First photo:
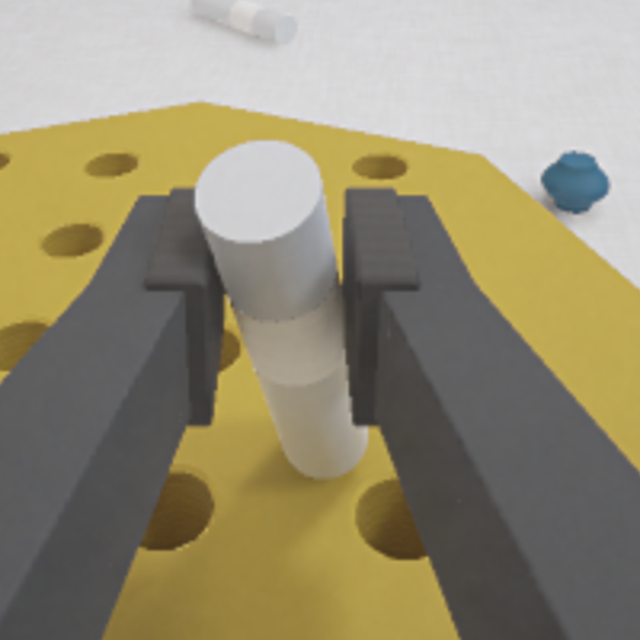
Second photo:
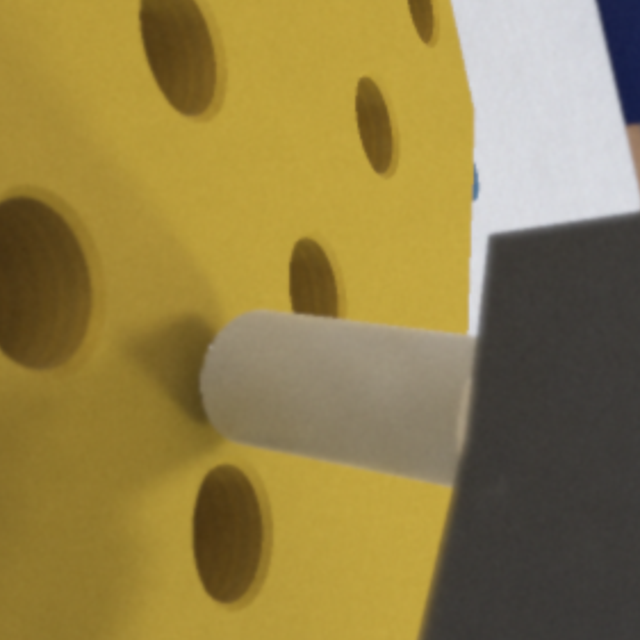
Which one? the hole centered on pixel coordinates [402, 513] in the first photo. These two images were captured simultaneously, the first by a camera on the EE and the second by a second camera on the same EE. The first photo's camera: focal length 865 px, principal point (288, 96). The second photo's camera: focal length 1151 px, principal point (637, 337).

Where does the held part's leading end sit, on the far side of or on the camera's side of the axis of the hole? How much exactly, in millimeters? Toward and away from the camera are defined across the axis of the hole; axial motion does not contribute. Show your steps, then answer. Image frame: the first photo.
The first photo: tip at (325, 437), hole at (402, 513)
The second photo: tip at (250, 376), hole at (235, 532)
Let g be the gap along the axis, d the offset away from the first photo's camera, and s the offset to the right in the first photo
s ≈ -12.3 mm
In the first photo it looks 10.0 mm out along the axis: 0.64 g + 0.76 d + 0.05 s = 10.0
In the second photo it looks -15.9 mm across the axis (down is positive): -0.79 d + 0.61 s = -15.9
Solving: g = 4.0 mm, d = 10.6 mm
Answer: 10.6 mm to the far side
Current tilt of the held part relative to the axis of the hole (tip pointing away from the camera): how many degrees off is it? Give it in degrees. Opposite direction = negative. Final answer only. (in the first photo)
21
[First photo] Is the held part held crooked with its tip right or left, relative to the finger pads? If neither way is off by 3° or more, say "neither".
right
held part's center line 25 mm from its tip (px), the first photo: (305, 363)
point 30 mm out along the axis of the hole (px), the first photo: (408, 359)
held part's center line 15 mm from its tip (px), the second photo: (359, 394)
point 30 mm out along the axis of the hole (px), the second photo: (508, 512)
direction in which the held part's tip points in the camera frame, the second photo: [-0.87, -0.10, 0.48]
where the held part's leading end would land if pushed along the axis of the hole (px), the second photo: (215, 379)
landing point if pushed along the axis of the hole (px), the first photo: (325, 454)
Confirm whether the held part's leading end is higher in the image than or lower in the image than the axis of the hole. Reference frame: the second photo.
higher
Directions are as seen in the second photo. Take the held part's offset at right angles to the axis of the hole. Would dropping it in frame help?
Yes
